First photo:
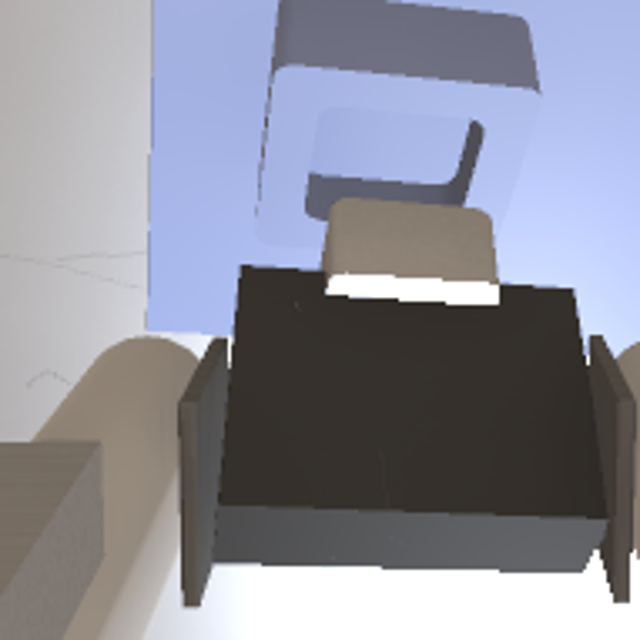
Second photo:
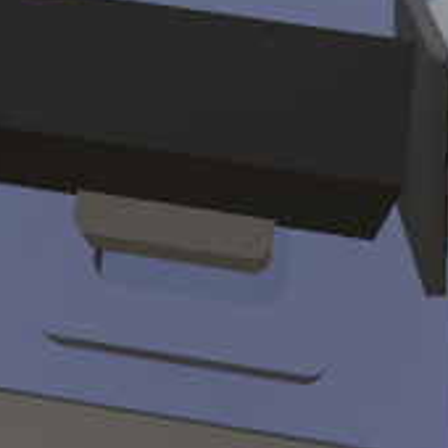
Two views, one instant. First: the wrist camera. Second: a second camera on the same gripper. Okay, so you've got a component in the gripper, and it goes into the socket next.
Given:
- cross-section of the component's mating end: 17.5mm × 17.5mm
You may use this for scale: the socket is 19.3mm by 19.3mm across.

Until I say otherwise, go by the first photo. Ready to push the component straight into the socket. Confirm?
Yes. It's lined up and straight, so guide it straight in.

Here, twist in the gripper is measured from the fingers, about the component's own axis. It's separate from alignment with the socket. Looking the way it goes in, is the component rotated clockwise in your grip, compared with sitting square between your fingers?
Yes

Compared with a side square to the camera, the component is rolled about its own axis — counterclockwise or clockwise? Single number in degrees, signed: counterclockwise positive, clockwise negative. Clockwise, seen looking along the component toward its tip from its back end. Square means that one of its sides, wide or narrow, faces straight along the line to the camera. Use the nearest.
-10.5
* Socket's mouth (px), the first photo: (392, 171)
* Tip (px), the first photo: (400, 253)
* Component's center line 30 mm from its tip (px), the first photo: (410, 502)
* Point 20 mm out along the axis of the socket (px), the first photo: (397, 308)
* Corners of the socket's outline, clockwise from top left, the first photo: (319, 104), (488, 120), (456, 230), (302, 218)
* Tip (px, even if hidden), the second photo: (189, 166)
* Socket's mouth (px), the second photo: (199, 195)
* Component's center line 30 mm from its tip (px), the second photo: (177, 90)
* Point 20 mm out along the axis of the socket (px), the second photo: (194, 154)
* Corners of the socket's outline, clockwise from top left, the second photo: (124, 88), (304, 114), (280, 310), (89, 279)
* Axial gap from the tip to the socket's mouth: 12.0 mm
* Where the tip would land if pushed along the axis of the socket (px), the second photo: (193, 189)
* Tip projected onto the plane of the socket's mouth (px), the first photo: (397, 174)
